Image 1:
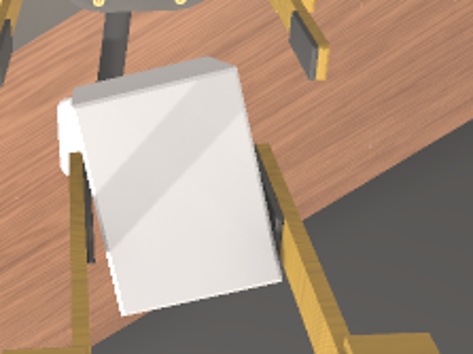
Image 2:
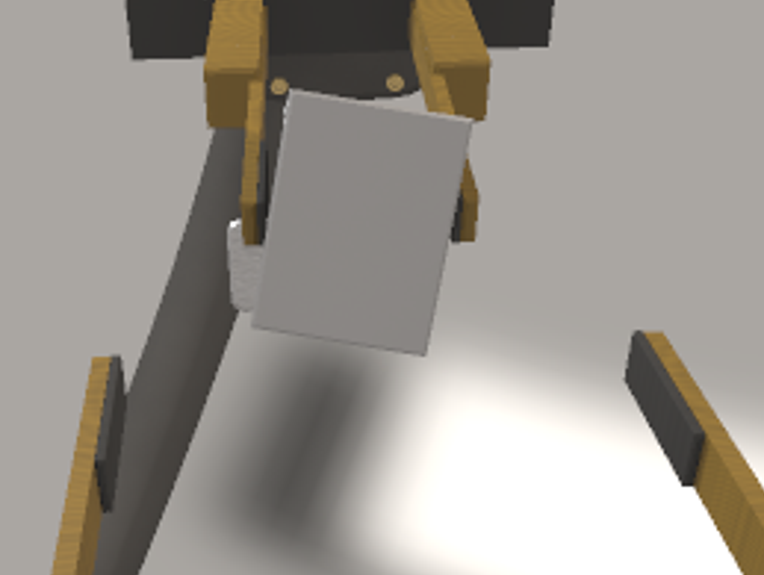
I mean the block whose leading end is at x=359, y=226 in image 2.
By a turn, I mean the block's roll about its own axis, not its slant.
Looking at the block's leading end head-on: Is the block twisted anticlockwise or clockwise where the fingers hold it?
Clockwise
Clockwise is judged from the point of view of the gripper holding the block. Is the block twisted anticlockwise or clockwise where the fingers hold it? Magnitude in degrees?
Anticlockwise, 11°
